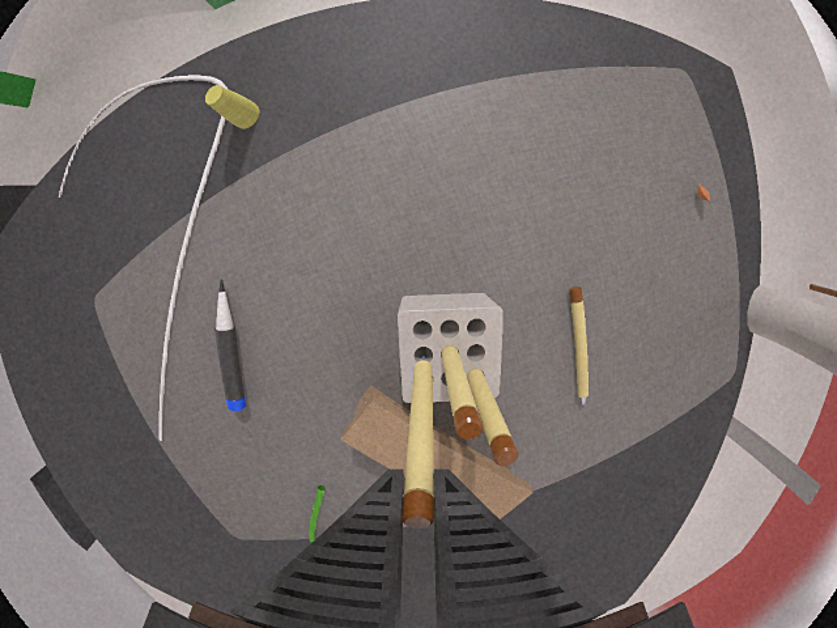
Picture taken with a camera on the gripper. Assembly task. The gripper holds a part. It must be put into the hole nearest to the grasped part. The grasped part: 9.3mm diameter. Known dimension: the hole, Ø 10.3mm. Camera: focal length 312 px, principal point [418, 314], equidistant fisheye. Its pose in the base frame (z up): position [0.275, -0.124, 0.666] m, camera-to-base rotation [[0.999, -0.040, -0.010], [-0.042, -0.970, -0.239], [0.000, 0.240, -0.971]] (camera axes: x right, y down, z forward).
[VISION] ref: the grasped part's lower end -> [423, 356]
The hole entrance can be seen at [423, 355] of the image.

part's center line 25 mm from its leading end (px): [422, 382]
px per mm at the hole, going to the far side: 1.7
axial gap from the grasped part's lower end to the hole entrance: 0.2 mm
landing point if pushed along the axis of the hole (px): [423, 356]
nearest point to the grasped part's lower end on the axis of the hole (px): [423, 355]
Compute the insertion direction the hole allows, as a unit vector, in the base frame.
[0.00, 0.00, -1.00]
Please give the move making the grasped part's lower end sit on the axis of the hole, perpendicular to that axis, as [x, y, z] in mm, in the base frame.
[0.0, 0.4, 0.0]
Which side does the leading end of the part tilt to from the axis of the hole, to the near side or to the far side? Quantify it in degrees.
8 degrees to the near side
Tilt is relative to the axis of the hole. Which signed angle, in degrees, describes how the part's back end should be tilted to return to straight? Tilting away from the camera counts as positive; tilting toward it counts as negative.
-8°
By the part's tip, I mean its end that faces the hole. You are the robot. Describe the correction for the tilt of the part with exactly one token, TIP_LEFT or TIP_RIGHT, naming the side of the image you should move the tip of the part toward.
TIP_LEFT
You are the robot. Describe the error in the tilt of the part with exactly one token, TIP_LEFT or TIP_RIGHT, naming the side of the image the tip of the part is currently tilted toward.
TIP_RIGHT
